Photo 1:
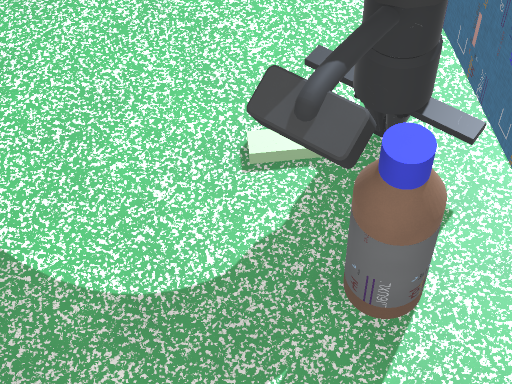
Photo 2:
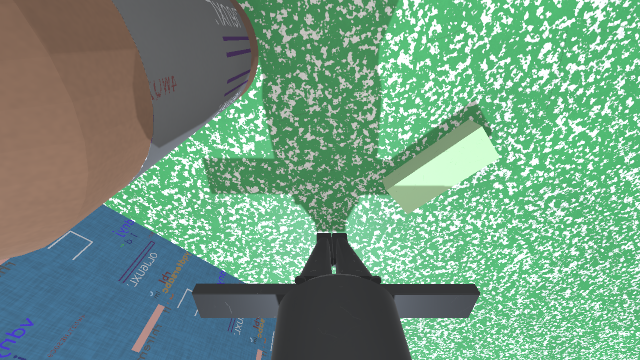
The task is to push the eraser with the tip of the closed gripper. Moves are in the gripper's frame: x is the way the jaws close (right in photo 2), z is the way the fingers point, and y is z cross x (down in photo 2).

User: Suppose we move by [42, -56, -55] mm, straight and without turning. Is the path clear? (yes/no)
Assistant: yes

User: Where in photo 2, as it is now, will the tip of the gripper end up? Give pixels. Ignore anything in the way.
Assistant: [463, 225]

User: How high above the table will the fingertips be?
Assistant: 60 mm

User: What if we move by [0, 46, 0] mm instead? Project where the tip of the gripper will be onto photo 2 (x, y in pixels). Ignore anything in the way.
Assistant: [329, 284]

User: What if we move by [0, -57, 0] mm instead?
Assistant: [335, 157]

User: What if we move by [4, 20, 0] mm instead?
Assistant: [336, 259]

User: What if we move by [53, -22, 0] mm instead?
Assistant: [419, 210]
